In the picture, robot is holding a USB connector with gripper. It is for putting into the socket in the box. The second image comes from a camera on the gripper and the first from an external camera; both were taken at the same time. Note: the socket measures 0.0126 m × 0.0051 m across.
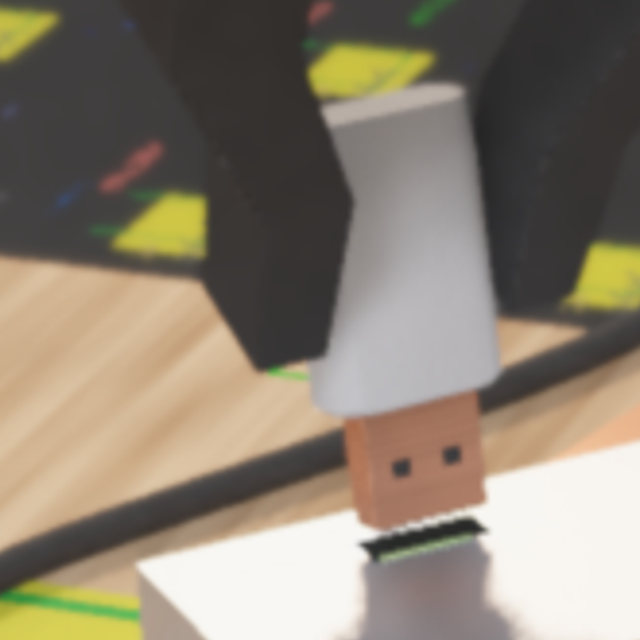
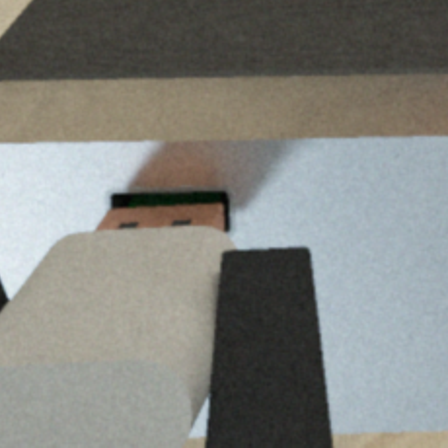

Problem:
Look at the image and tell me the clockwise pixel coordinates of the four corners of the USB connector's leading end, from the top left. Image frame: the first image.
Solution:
[355, 525], [468, 495], [490, 505], [376, 535]
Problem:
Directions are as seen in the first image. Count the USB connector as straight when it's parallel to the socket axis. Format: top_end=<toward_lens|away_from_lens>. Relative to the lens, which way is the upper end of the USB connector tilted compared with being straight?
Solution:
top_end=away_from_lens
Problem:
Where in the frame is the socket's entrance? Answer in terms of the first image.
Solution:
[423, 537]
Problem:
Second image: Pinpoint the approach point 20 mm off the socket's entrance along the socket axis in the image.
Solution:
[135, 321]
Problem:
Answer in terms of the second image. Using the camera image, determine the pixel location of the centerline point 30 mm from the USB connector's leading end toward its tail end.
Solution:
[99, 356]
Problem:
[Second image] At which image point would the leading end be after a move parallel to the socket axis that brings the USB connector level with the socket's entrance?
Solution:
[170, 215]
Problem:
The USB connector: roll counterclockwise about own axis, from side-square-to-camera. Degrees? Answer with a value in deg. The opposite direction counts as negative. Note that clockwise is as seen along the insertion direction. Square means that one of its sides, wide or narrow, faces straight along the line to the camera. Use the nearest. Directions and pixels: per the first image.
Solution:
25
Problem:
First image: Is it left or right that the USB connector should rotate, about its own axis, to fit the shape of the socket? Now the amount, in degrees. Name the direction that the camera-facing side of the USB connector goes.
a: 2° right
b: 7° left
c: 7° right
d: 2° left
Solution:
d
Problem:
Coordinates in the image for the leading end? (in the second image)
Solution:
[166, 226]
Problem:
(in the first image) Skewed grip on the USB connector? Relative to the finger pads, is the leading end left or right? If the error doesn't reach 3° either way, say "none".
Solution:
none
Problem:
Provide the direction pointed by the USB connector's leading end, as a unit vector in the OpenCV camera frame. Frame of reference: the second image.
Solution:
[-0.02, -0.13, 0.99]
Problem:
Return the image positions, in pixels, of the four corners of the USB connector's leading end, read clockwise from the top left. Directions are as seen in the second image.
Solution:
[107, 208], [222, 202], [225, 244], [110, 250]
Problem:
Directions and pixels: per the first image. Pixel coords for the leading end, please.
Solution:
[422, 515]
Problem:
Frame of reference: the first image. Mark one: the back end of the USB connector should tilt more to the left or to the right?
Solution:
right
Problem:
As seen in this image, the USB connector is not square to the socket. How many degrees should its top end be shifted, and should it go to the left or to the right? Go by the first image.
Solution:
4 degrees, to the right
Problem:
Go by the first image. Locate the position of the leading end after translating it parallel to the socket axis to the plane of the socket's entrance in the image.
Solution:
[423, 538]
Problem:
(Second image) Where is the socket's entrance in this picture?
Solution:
[170, 213]
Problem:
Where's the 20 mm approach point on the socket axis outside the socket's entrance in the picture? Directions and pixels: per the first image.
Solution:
[415, 342]
